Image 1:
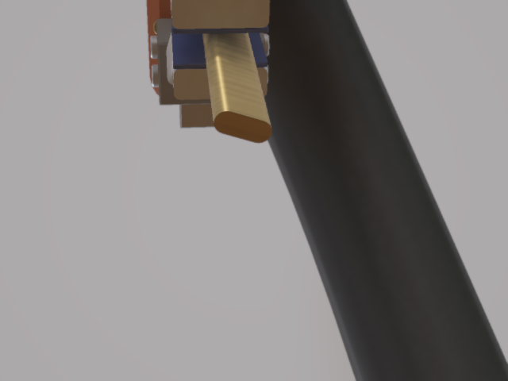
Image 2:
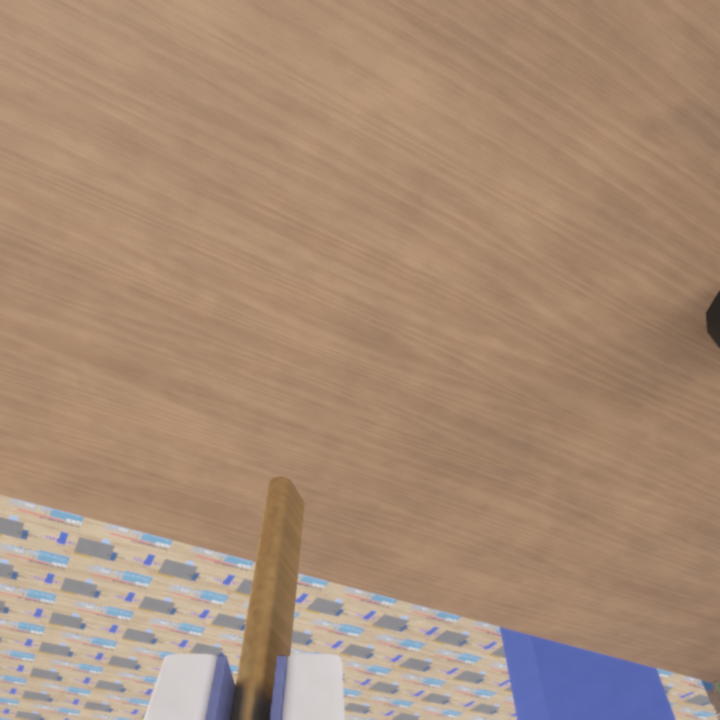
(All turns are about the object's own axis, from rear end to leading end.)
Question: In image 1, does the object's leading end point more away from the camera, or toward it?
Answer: toward
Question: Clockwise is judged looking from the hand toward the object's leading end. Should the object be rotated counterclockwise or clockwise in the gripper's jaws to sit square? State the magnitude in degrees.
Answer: clockwise, 19°
